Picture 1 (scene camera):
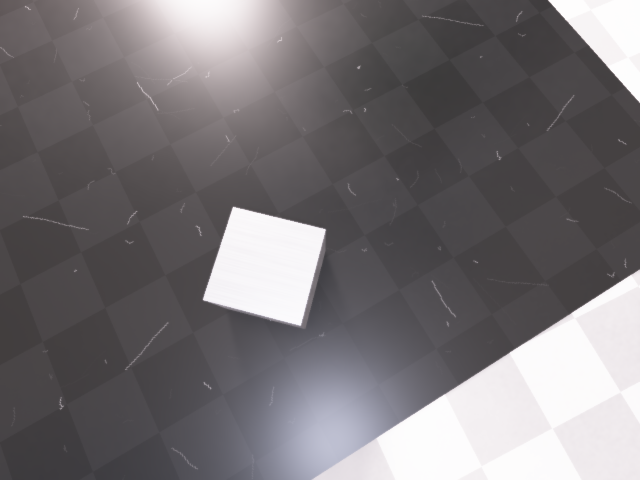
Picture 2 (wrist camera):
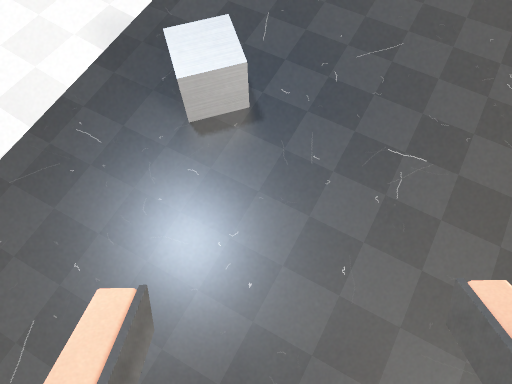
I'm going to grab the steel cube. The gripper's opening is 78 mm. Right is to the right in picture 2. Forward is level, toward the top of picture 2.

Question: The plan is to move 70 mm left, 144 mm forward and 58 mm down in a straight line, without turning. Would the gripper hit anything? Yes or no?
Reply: Yes
